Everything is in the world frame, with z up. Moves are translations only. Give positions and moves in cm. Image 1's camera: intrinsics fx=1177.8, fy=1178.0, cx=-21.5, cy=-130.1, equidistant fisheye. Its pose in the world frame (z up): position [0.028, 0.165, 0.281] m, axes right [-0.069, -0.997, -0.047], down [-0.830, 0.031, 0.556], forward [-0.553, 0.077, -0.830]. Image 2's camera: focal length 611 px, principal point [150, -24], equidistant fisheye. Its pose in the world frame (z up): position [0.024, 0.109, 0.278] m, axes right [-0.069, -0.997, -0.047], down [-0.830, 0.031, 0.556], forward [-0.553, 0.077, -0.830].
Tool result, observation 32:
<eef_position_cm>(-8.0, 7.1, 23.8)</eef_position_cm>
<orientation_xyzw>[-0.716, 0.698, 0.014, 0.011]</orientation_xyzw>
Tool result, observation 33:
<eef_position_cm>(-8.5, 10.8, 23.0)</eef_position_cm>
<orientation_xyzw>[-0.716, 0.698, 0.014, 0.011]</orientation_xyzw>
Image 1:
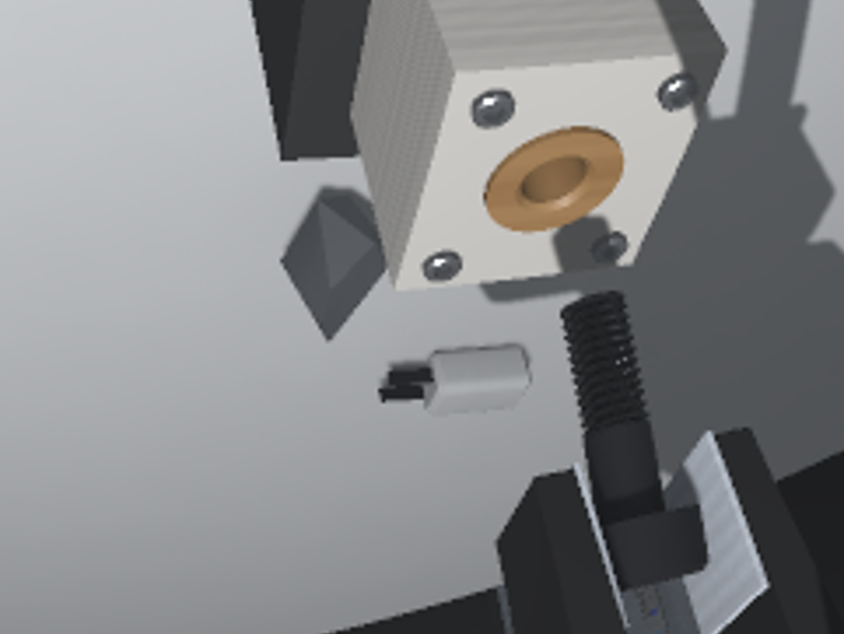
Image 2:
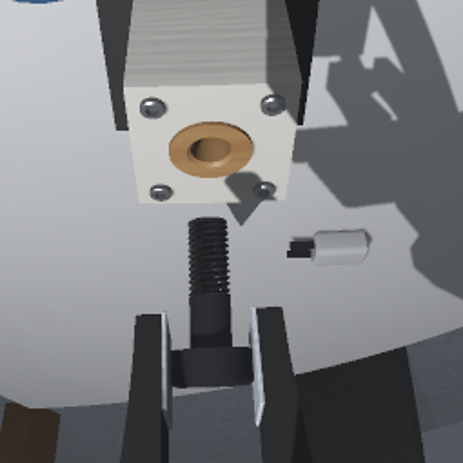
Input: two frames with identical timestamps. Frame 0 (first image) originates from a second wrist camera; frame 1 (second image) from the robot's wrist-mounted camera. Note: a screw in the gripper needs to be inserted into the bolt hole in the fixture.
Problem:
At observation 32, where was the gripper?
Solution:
(-8.0, 7.1, 23.8)

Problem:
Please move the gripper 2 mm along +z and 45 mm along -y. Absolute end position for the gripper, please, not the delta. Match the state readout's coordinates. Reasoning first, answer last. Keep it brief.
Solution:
Now at (-8.5, 10.8, 23.0)
Move by (0.0, -4.5, 0.2)
x: -8.5 + 0.0 = -8.5
y: 10.8 - 4.5 = 6.3
z: 23.0 + 0.2 = 23.2
=> (-8.5, 6.3, 23.2)

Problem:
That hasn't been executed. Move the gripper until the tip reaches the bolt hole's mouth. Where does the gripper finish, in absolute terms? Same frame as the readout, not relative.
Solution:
(-8.5, 10.7, 21.2)
